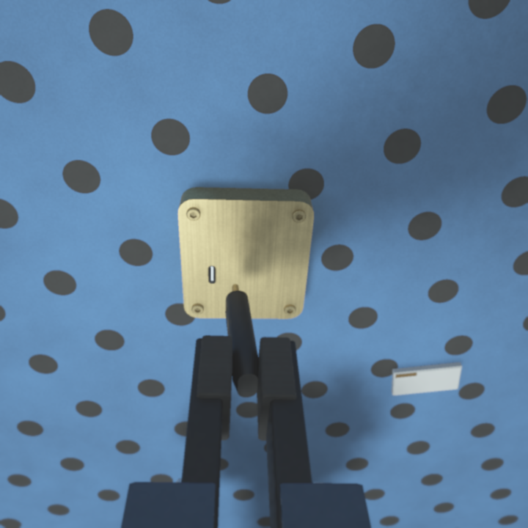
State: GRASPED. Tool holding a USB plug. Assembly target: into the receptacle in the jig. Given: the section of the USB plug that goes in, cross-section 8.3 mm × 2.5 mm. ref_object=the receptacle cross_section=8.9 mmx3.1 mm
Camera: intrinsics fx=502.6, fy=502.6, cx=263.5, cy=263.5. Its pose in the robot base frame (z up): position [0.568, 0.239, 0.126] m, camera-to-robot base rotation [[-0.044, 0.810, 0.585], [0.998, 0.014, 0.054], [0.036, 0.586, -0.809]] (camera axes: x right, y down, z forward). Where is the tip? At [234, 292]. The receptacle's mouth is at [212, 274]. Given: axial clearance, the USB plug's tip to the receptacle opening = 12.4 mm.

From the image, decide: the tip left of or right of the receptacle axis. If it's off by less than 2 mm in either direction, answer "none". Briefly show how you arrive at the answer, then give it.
Tip at [234, 292], receptacle at [212, 274]
Gap along the axis ≈ 12.4 mm
Pushed straight in, it lands at [235, 272]
Its miss has a component of 23.1 px right
Scale that way ≈ 2.61 px/mm
Offset = 23.1 / 2.61 = 8.9 mm
Answer: Right

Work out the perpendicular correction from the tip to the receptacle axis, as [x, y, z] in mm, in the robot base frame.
[1.4, -8.9, 0.0]

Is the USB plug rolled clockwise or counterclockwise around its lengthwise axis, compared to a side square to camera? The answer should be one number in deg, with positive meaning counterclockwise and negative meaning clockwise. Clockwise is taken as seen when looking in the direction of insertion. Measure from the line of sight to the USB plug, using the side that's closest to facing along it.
-8

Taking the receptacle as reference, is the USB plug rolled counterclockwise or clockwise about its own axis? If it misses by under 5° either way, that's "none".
none

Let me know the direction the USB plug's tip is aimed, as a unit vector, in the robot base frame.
[0.05, -0.09, -0.99]

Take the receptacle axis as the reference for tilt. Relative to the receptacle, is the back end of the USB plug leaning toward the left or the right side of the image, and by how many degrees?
Toward the right side, 5 degrees

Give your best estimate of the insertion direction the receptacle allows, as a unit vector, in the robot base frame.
[0.00, 0.00, -1.00]

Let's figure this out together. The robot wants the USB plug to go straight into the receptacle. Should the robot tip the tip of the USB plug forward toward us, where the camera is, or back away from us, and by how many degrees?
Forward toward us, 3 degrees.

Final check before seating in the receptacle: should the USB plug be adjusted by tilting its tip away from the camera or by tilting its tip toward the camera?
It should be adjusted by tilting its tip 3° toward the camera.

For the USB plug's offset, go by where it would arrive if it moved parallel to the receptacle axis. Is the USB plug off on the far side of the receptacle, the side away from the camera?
No

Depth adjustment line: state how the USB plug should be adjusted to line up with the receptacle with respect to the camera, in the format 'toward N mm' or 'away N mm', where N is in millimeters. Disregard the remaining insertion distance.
away 1.7 mm

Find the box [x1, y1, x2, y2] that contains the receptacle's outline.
[207, 265, 216, 283]

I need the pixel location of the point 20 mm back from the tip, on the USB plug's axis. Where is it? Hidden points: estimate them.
[239, 328]

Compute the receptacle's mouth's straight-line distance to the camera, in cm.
19.5 cm

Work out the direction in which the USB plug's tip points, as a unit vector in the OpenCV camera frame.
[-0.13, -0.54, 0.83]

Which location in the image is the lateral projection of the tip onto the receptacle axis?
[210, 295]
